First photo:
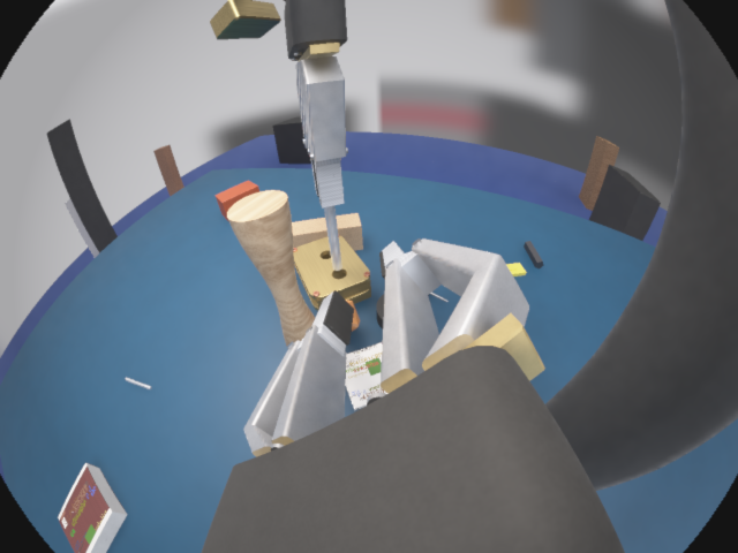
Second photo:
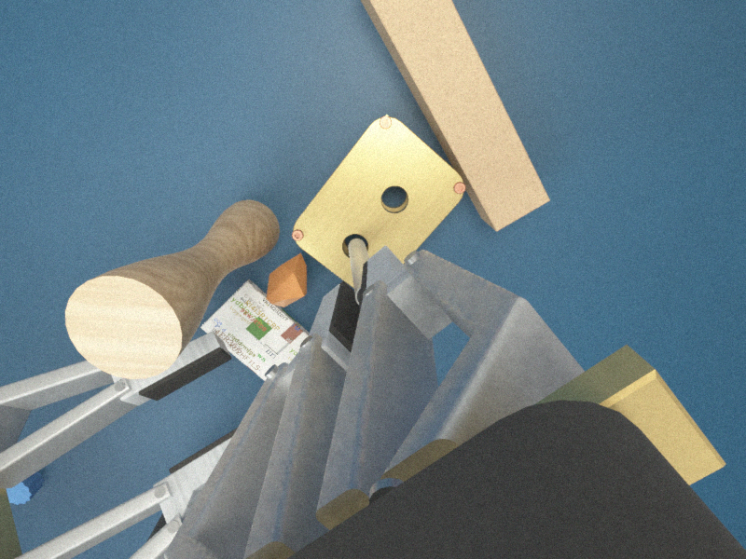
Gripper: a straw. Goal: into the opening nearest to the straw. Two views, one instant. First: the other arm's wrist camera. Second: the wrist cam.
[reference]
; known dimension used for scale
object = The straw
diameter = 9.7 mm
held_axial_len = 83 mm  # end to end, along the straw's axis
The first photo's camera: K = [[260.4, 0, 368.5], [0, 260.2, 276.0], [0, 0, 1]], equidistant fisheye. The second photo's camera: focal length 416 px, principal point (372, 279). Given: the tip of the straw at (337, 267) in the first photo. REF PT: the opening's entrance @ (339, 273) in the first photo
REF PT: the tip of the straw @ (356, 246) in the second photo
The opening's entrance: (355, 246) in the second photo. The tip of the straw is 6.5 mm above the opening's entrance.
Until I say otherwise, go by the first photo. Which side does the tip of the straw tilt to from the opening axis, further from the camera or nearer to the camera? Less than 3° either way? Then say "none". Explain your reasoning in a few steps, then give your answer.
Tip at (337, 267)
50 mm back along its center line: (331, 221)
If it were straight, that would be at (330, 224)
The difference has a component of 3.2 px further from the camera
At about 0.58 px/mm, that's 3.2 / 0.58 = 5.5 mm
Its rear end leans asin(5.5 / 50) = 6° that way, so its tip points nearer to the camera
Answer: Nearer
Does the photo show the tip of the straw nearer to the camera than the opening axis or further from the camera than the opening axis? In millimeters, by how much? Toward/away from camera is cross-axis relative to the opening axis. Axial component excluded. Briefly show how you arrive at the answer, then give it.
The first photo: tip at (337, 267), opening at (339, 273)
The second photo: tip at (356, 246), opening at (355, 246)
Let g be the gap along the axis, d the offset away from the first photo's camera, and s the offset to the right in the first photo
s ≈ -0.8 mm
In the first photo it looks 6.1 mm out along the axis: 0.74 g + 0.67 d = 6.1
In the second photo it looks -0.1 mm out along the axis: 0.27 g - 0.68 d + 0.68 s = -0.1
Solving: g = 6.5 mm, d = 1.9 mm
Answer: 1.9 mm further
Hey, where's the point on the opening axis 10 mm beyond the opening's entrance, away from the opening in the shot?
(338, 266)
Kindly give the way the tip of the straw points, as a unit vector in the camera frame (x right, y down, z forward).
[0.05, 0.80, 0.60]
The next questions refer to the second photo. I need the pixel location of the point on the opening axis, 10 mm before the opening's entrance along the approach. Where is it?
(354, 251)
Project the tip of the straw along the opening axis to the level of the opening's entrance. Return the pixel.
(357, 243)
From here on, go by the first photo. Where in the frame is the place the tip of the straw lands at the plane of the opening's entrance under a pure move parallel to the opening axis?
(338, 272)
